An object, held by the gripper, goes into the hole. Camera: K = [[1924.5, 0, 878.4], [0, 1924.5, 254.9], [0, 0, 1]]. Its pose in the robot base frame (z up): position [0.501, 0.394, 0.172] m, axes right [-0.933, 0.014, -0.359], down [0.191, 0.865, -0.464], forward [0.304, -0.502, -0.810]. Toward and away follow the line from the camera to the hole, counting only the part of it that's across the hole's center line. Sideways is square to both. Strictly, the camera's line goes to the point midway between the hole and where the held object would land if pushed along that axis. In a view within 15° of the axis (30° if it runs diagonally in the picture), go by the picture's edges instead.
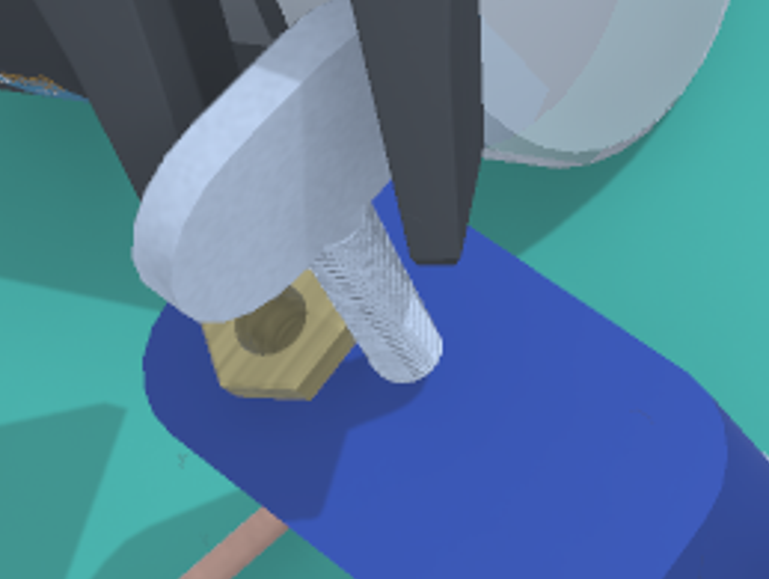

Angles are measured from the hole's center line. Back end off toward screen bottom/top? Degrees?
Toward screen top, 8.9°
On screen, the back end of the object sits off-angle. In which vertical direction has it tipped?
Up
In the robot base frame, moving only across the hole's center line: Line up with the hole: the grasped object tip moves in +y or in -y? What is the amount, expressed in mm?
-y, 4 mm
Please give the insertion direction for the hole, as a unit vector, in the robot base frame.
[0.18, -0.14, -0.97]
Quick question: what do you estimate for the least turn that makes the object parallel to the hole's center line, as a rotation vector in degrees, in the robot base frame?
[-2, 11, -2]
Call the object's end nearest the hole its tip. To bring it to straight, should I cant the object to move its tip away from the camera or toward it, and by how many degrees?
Tip toward the camera, 7.4°
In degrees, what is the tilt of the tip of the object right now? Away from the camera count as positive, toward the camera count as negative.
+7.4°
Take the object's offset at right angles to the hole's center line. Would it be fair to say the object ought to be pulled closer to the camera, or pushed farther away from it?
pushed
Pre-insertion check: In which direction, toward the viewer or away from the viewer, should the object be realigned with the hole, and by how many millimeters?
Away from the viewer, 12 mm
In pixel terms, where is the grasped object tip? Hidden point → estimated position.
(406, 350)
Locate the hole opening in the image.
(270, 319)
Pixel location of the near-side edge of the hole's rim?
(296, 338)
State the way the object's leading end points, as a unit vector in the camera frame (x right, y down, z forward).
[-0.01, 0.41, 0.91]
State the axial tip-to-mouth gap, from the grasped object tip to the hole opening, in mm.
1 mm
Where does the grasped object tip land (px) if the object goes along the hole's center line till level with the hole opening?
(409, 353)
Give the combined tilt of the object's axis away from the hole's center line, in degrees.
11.6°
